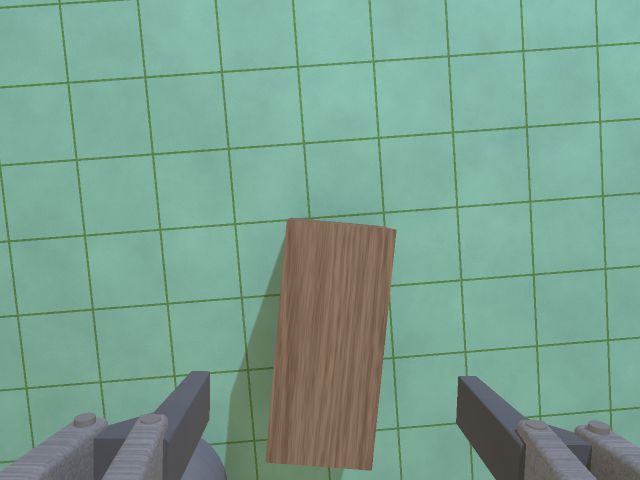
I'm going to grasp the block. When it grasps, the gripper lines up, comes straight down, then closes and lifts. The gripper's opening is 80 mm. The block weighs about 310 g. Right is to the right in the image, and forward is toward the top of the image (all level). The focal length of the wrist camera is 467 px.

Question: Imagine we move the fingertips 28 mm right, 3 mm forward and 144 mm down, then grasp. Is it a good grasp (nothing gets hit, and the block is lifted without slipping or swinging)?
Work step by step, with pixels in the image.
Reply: Open fingertips: (303, 300) and (429, 302)
Their height above the table: 23 mm
Way in: a finger hits the block at (301, 329).
Answer: No.

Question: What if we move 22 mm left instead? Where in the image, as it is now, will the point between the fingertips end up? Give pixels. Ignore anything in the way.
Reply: (267, 398)

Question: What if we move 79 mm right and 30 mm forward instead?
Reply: (579, 303)

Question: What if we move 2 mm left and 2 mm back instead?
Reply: (329, 404)

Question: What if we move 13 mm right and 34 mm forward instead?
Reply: (373, 294)
